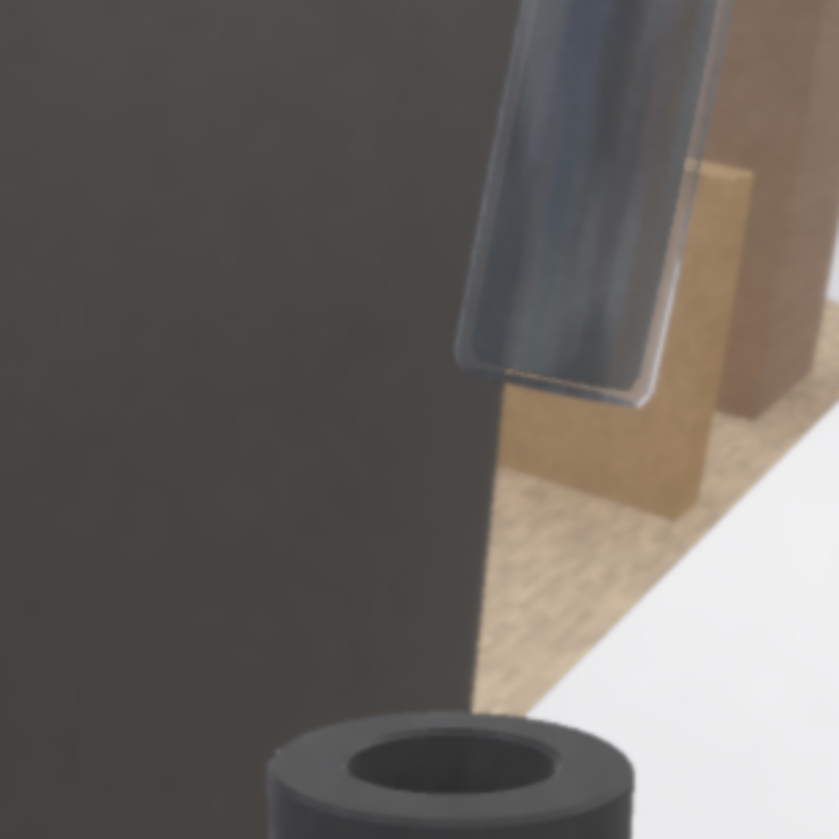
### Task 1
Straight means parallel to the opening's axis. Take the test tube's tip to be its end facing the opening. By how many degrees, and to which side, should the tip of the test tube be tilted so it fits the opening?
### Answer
11° to the right

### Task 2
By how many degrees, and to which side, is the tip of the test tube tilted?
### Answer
11° to the left

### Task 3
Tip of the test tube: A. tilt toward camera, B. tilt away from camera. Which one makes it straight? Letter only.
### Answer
A

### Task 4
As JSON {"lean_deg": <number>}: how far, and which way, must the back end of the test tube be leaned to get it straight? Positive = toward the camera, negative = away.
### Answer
{"lean_deg": -4}

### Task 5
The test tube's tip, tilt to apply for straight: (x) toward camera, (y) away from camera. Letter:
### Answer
x

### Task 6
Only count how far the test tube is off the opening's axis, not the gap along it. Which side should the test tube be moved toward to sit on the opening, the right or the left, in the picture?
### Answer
left

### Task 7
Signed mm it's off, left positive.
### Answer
-5.9 mm

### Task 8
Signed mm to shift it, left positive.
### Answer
5.9 mm
